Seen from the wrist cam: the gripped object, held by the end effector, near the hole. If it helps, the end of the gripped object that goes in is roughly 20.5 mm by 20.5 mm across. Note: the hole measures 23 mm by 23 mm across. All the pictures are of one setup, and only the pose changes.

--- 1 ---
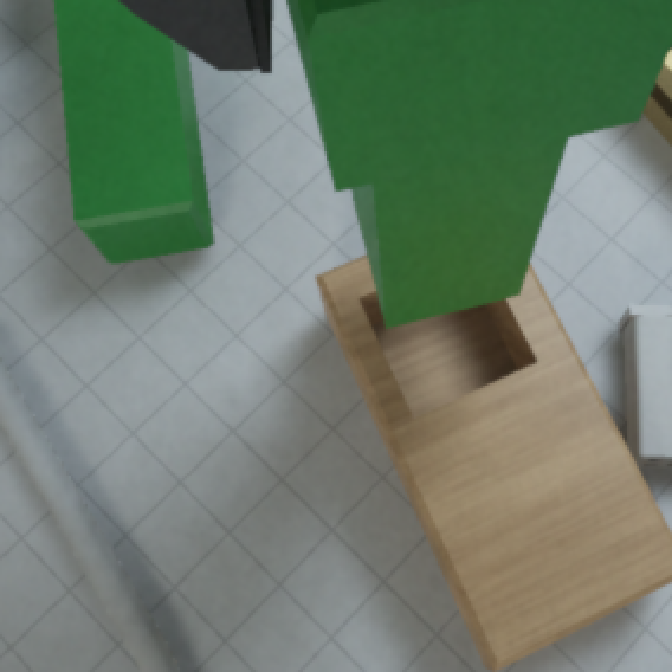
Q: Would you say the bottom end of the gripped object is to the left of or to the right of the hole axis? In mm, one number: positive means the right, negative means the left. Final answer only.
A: -2.9
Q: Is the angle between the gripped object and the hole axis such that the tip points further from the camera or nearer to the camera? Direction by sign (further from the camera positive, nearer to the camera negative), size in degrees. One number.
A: 0.0
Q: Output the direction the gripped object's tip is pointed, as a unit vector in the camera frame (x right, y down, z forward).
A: [-0.03, 0.32, 0.95]

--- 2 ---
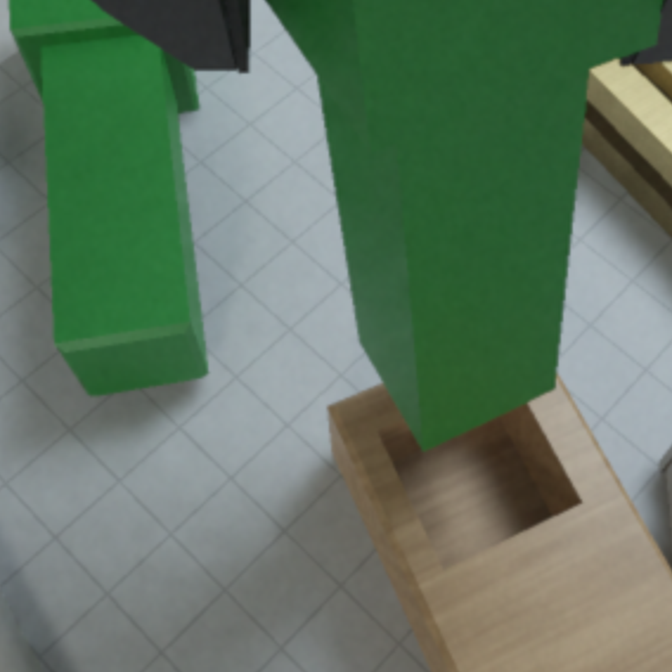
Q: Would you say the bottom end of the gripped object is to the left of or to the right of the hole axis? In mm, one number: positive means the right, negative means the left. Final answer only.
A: -6.5
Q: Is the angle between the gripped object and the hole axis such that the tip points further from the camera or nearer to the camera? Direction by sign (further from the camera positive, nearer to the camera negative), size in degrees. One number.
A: -9.1
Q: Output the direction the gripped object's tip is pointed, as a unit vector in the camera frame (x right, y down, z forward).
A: [0.03, 0.62, 0.78]

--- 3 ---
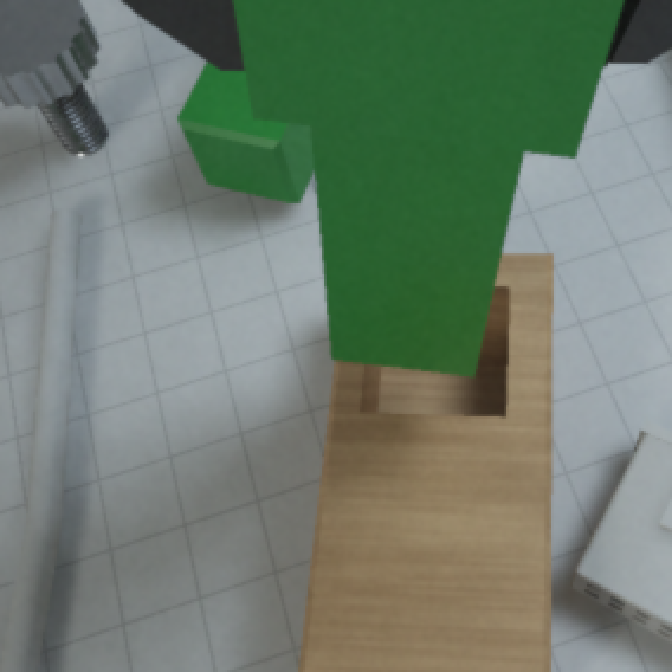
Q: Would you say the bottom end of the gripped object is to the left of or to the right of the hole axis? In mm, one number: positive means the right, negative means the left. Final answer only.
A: -3.0
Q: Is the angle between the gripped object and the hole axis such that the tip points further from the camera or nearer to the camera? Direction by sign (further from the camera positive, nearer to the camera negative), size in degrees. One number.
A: 1.5
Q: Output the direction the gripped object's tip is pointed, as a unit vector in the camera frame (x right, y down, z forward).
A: [-0.06, 0.47, 0.88]

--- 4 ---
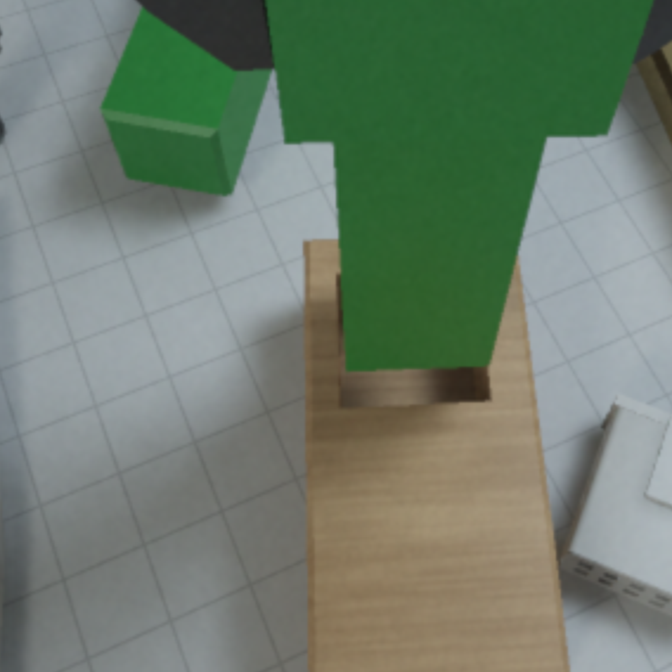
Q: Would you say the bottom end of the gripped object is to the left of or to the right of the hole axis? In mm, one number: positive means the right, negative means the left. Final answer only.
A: 0.0
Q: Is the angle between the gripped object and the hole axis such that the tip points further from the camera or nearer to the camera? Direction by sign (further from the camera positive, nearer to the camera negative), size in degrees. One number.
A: 0.0
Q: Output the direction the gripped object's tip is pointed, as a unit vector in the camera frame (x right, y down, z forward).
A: [-0.06, 0.47, 0.88]

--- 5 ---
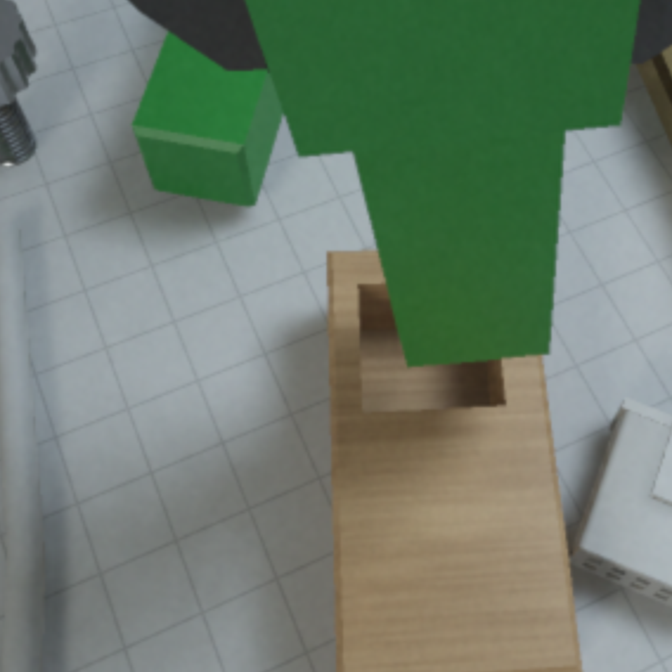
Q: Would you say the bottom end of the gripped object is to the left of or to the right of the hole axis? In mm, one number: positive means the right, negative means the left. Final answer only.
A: 5.5
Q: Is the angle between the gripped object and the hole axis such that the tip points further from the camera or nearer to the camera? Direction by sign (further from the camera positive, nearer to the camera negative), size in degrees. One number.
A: 1.7
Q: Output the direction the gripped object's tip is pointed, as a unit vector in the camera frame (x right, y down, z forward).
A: [0.07, 0.45, 0.89]
